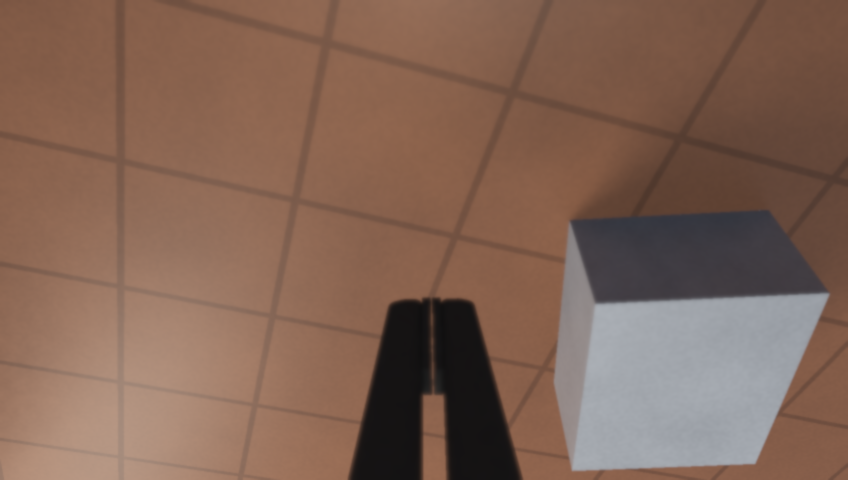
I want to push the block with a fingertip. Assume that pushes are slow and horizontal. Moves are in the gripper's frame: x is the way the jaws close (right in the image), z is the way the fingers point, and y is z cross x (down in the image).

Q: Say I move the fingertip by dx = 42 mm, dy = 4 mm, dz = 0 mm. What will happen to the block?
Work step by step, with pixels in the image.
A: The push goes from [431, 308] to [686, 321].
In the image, it goes mostly right.
The center of mass is at [665, 346]. Projected to the push's height, it's at [676, 374].
The push's line passes above the center of mass.
Pushing right, above the center of mass, turns it clockwise.
Answer: It slides, and turns clockwise by about 35° (seen from above).
